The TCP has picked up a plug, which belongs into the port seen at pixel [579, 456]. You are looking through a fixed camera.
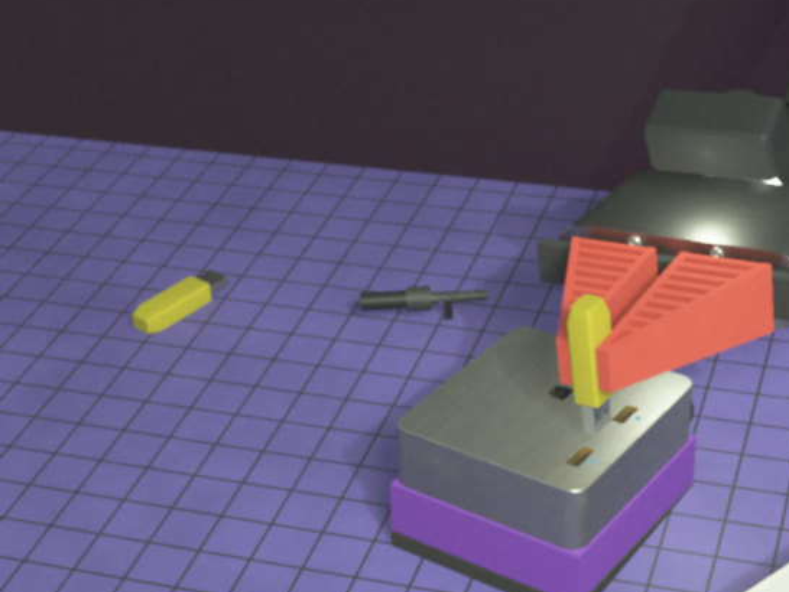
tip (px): [598, 426]
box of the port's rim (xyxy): [564, 446, 595, 467]
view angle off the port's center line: 56°
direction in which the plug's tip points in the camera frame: [0.11, 0.90, 0.43]
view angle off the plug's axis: 60°
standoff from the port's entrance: 3.9 mm
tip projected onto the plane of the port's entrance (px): [597, 435]
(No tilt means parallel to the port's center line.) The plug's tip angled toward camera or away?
toward
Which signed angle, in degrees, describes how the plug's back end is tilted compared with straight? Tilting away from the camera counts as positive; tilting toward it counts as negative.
+3°
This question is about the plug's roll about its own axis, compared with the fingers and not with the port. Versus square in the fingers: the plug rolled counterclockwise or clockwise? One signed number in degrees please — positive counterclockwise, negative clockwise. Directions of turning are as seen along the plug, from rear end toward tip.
-3
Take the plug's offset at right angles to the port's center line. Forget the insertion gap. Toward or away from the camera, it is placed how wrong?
Too far away from the camera
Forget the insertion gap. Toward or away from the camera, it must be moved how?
Toward the camera
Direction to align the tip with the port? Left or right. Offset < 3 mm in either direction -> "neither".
left
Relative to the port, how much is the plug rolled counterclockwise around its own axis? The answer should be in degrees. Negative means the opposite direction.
0
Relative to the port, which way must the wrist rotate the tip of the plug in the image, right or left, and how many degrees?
Left, 6 degrees
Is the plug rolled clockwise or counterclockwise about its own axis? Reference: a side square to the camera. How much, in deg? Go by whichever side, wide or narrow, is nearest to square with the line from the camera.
clockwise, 33°
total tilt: 7°
